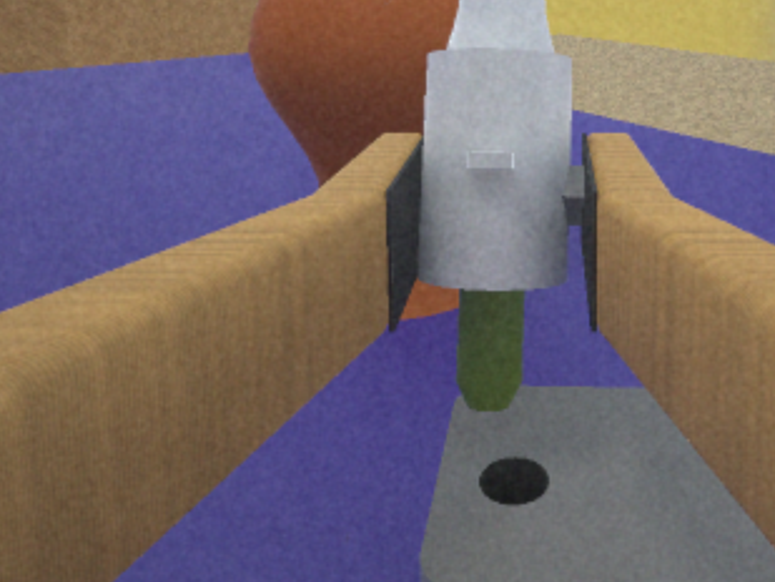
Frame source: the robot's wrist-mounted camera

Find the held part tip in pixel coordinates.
(488, 404)

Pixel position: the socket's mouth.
(514, 480)

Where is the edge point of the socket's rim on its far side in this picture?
(513, 457)

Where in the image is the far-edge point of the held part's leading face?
(488, 398)

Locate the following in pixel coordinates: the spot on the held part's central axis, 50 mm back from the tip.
(501, 16)

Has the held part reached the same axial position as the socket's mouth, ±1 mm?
no

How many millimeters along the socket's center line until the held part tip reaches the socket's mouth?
8.3 mm

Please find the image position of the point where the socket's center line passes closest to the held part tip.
(514, 418)

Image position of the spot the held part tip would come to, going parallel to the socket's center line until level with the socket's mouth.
(487, 465)

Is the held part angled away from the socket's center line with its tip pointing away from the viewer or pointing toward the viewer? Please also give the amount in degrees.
toward, 16 degrees

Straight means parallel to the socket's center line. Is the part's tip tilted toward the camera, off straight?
Yes.

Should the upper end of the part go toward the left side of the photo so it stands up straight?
Yes

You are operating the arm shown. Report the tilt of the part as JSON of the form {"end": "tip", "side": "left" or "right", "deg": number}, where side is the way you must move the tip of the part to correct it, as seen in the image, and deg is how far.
{"end": "tip", "side": "right", "deg": 2}

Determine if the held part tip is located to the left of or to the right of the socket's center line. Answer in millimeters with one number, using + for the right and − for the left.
-3.3

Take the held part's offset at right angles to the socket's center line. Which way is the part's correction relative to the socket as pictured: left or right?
Right

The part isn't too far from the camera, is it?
Yes, it is.

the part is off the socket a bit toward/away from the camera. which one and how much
away, 2.9 mm

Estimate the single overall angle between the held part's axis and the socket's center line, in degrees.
16 degrees
